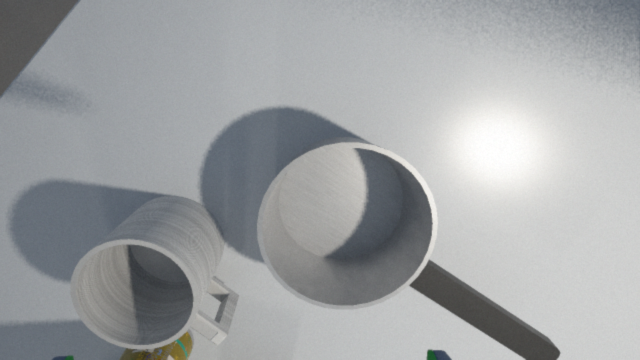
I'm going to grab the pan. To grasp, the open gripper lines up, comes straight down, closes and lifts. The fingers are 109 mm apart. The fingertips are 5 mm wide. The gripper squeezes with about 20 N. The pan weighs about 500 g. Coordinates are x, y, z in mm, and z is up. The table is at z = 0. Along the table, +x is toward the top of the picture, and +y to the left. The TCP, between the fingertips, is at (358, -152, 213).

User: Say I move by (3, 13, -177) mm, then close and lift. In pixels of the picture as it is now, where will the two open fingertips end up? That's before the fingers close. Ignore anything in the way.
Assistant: (191, 184) and (340, 183)

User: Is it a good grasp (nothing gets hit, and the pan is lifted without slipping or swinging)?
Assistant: No.

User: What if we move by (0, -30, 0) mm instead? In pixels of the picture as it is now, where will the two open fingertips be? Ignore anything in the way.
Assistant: (172, 358) and (519, 353)

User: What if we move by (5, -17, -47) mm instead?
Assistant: (177, 269) and (434, 267)

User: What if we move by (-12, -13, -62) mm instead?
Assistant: (183, 286) and (415, 283)
